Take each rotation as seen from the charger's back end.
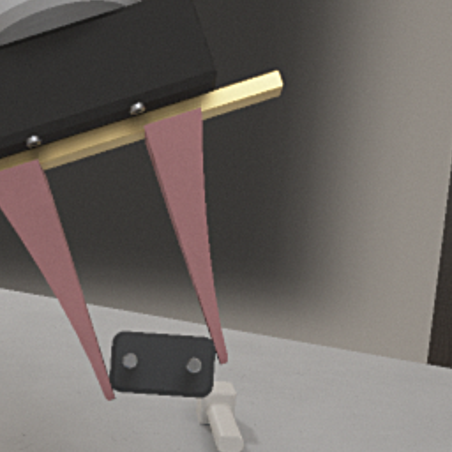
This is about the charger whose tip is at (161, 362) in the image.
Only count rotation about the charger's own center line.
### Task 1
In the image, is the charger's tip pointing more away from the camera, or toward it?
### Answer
toward
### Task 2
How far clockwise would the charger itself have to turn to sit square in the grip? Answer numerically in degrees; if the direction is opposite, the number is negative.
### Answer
22
